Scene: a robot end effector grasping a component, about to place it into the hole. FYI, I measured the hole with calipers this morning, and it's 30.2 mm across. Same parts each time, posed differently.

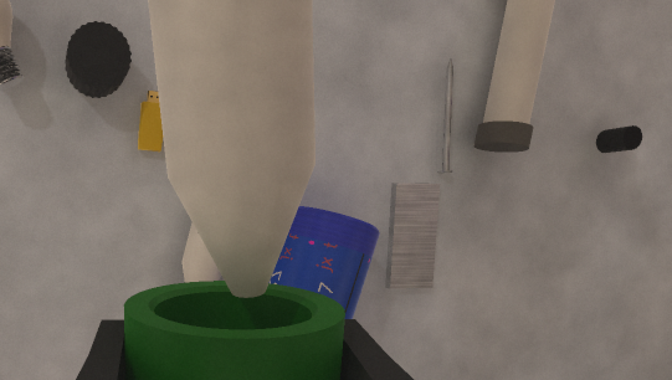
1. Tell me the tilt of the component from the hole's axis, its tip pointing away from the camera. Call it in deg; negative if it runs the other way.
7
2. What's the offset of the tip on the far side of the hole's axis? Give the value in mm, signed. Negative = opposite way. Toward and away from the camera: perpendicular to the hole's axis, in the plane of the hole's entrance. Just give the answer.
2
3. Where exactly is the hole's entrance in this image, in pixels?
(231, 304)
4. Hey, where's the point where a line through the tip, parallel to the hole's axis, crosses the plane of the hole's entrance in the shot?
(248, 301)

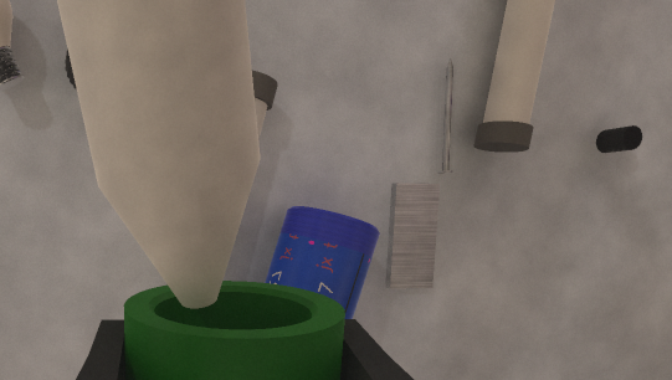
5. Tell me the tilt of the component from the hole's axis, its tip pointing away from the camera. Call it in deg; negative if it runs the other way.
12
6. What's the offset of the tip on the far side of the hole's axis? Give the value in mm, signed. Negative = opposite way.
-8
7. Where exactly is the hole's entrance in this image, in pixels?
(231, 304)
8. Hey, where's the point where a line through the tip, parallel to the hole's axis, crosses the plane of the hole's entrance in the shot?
(198, 314)

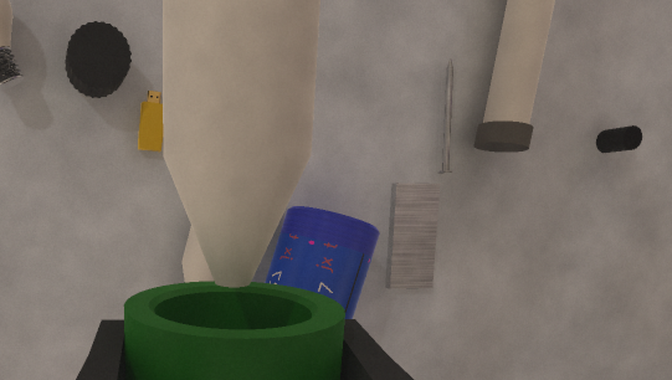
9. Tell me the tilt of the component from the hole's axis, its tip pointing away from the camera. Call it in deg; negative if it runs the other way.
0
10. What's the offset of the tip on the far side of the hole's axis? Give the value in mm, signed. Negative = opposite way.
0
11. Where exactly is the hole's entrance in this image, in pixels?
(231, 304)
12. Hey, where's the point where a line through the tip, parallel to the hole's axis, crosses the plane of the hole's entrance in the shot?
(231, 304)

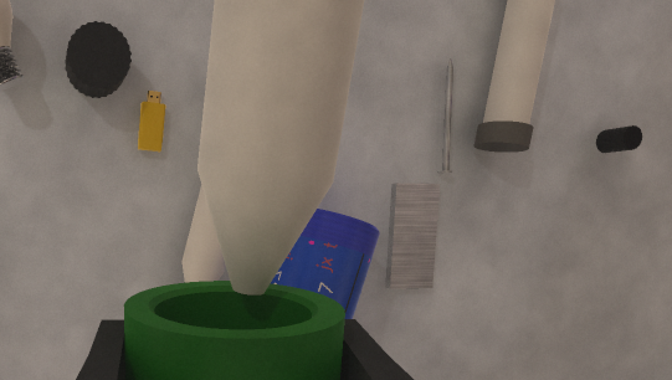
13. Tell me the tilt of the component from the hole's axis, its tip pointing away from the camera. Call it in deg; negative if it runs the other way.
2
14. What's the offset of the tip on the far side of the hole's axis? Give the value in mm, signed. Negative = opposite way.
10
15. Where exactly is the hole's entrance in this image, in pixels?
(231, 304)
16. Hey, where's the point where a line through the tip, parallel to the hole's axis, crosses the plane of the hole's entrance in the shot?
(248, 292)

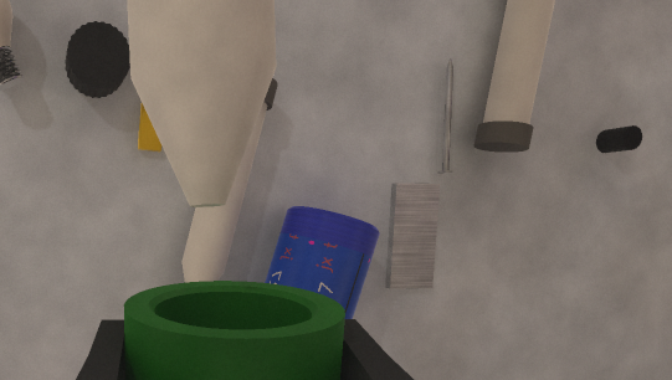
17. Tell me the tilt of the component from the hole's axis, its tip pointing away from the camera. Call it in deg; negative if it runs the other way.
-9
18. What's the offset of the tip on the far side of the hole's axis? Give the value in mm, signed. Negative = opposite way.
0
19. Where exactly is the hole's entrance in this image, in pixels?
(231, 304)
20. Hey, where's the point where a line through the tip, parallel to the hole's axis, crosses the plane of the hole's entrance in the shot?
(206, 303)

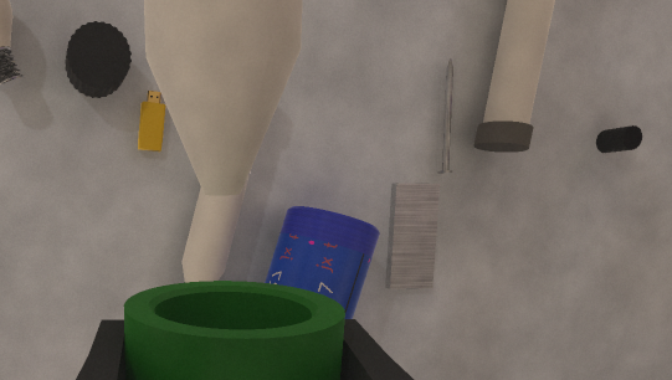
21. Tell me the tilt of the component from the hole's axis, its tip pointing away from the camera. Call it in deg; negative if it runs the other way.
1
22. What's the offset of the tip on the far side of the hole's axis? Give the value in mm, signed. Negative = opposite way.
-1
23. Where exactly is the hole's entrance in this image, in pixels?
(231, 304)
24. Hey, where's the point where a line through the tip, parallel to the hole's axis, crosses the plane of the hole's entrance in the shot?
(219, 304)

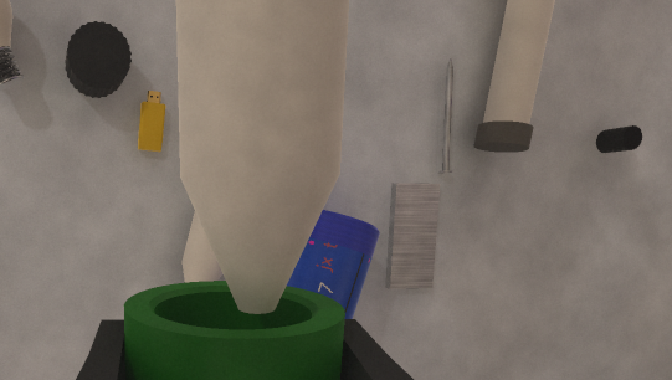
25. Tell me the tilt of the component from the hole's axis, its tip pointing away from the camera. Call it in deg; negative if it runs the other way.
2
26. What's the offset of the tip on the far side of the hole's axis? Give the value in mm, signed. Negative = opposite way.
-6
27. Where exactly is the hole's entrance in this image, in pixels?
(231, 304)
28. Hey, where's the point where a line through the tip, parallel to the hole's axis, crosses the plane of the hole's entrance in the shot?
(256, 314)
